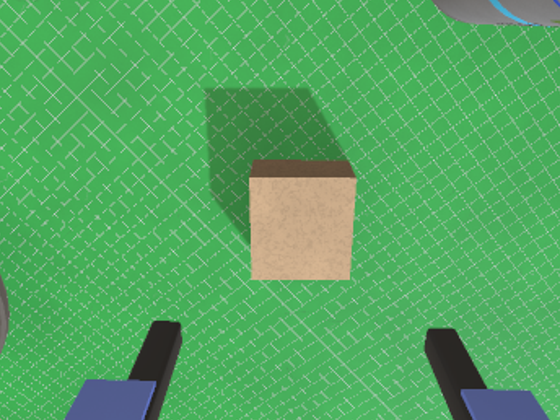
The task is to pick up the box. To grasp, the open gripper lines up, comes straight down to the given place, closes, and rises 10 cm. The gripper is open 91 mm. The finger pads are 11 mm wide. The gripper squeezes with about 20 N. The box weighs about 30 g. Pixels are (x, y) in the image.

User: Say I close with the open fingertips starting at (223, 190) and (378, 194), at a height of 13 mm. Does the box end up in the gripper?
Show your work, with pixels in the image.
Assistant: Way in: clear.
The fingers overlap it by 20 mm from their tips.
Width at the pads: 56 mm
Once gripped, the pads press on it head-on.
Weight: about 30 g
Center of mass: (300, 219), 16 mm horizontally from the middle of where it's gripped
The pads can hold that.
Answer: Yes
